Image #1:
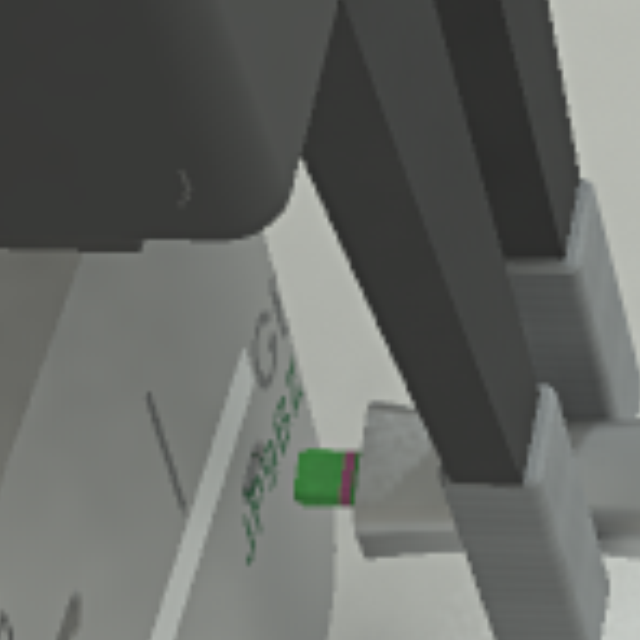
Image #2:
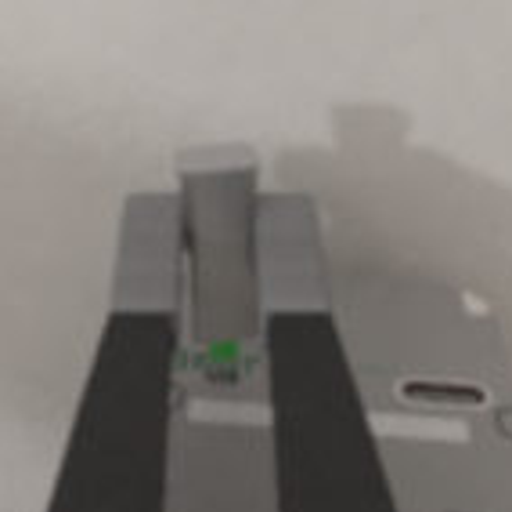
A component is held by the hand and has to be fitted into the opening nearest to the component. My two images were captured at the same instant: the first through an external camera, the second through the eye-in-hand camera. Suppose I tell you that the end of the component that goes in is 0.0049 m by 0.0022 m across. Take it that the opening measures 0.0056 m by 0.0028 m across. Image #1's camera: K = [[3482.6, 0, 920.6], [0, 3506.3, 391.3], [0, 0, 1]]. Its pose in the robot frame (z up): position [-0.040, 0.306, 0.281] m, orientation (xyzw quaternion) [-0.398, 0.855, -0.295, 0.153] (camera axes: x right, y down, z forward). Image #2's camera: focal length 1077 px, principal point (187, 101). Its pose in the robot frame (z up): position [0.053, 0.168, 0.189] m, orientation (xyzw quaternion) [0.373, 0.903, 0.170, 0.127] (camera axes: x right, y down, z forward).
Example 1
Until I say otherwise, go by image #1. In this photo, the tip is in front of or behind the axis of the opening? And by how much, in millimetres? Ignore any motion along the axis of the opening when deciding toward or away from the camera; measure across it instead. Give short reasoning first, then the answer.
Image #1: tip at (298, 477), opening at (253, 471)
Image #2: tip at (225, 356), opening at (223, 376)
Let g be the gap along the axis, d the offset away from image #1's camera, and s the offset downward in image #1
s ≈ 0.2 mm
In image #1 it looks 3.8 mm out along the axis: 0.96 g + 0.28 d = 3.8
In image #2 it looks 0.2 mm across the axis (right is positive): -0.55 d + 0.84 s = 0.2
Solving: g = 4.0 mm, d = -0.1 mm
=> 0.1 mm in front
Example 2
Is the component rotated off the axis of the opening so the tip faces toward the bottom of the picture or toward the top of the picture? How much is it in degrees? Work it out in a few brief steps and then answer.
Tip at (298, 477)
20 mm back along its center line: (530, 485)
If it were straight, that would be at (528, 496)
The difference has a component of 11.7 px toward the top of the picture
At about 11.88 px/mm, that's 11.7 / 11.88 = 1.0 mm
Its rear end leans asin(1.0 / 20) = 3° that way, so its tip points toward the bottom of the picture
=> 3° down
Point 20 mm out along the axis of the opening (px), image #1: (482, 490)
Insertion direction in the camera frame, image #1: [-0.99, -0.08, 0.10]
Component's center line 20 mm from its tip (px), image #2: (220, 249)
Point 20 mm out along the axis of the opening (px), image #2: (226, 272)
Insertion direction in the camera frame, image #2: [-0.01, 0.91, 0.41]
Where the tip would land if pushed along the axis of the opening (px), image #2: (224, 376)
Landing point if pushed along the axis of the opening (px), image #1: (252, 473)
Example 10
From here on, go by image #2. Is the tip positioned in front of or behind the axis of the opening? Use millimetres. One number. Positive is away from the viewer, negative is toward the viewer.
0.0
